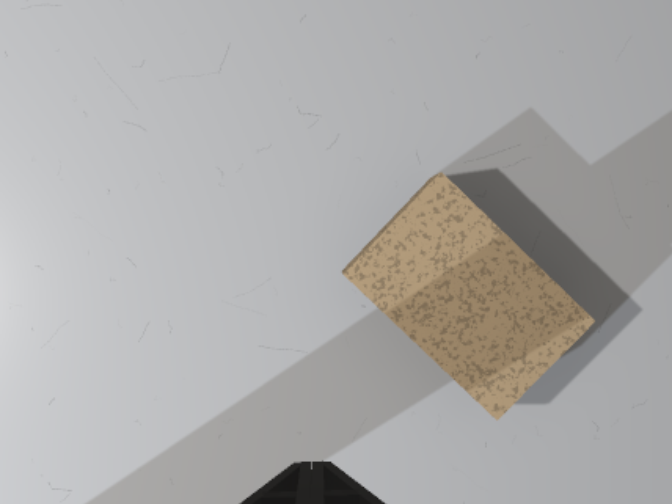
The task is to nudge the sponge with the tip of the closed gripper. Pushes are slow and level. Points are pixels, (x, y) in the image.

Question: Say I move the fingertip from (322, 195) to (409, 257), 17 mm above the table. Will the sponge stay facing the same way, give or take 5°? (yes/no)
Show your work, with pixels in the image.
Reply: In the image, it goes mostly right.
The center of mass is at (462, 295).
The push's line passes through the center of mass.
Pushing right, through the center of mass, slides it with almost no turn.
Answer: yes
